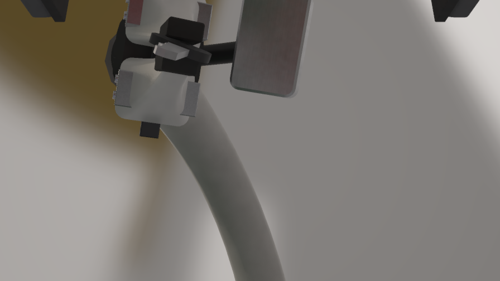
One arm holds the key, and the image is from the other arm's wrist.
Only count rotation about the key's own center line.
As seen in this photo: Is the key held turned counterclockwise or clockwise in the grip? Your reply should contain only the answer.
Clockwise
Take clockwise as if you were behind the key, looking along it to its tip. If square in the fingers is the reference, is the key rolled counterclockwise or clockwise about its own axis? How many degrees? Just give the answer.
Counterclockwise, 11°
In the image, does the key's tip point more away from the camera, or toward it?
Toward
